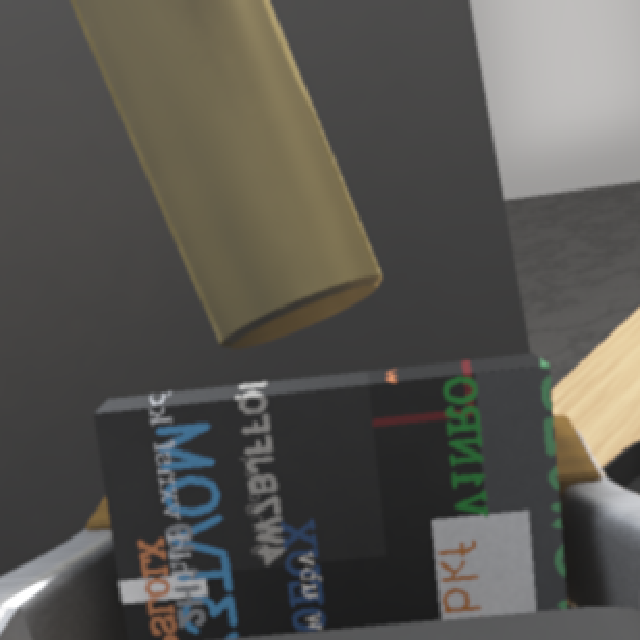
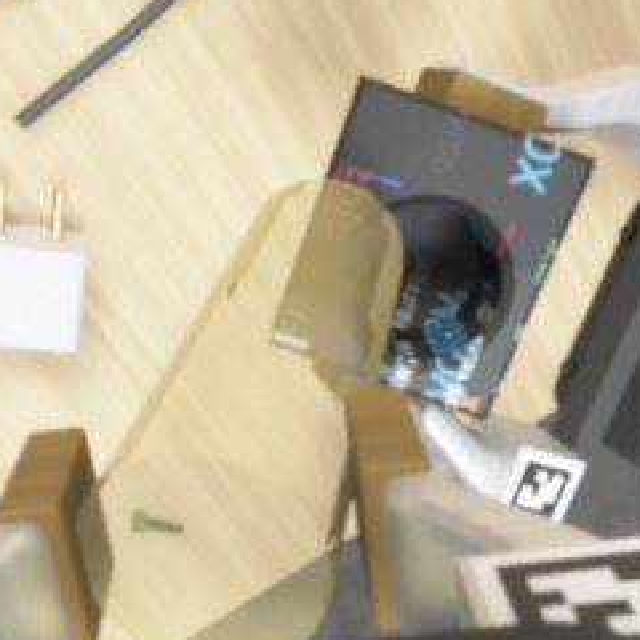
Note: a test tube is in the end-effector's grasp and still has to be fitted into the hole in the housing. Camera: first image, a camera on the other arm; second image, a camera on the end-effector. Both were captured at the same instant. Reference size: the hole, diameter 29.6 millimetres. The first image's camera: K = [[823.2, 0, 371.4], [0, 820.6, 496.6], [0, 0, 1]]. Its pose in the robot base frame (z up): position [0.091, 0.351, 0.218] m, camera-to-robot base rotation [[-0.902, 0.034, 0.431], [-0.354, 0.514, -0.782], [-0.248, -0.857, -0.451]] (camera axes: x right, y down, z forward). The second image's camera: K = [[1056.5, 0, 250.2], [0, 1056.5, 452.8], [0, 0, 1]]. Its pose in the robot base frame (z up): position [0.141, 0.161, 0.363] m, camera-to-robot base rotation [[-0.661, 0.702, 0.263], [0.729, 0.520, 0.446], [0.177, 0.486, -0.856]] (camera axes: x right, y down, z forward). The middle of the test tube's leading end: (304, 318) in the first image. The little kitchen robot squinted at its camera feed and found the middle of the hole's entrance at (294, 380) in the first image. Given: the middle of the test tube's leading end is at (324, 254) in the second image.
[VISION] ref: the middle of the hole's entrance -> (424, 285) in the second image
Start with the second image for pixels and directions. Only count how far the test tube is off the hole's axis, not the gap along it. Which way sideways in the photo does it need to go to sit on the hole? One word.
right
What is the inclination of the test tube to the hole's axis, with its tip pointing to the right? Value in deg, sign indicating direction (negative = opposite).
+6
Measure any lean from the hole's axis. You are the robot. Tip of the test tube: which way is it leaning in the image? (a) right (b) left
a
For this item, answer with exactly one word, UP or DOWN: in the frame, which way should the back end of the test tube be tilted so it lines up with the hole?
UP
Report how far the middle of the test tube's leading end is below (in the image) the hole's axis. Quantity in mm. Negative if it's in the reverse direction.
-7
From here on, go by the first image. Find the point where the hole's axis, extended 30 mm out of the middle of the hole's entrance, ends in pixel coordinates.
(267, 155)
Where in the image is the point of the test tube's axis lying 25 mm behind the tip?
(241, 169)
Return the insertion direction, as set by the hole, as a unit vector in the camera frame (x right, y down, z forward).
[0.11, 0.98, 0.14]
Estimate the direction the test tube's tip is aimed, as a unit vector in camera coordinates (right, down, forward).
[0.39, 0.92, 0.11]
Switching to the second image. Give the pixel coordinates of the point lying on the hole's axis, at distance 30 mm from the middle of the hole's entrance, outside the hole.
(436, 307)
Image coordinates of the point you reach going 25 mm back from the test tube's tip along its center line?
(302, 309)
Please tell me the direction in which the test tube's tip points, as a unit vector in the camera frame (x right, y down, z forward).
[0.20, -0.51, 0.83]
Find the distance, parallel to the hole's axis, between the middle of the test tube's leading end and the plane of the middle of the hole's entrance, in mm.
10 mm
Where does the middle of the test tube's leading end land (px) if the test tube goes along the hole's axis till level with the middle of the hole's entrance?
(326, 249)
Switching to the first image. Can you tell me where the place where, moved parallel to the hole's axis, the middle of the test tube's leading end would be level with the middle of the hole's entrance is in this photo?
(311, 379)
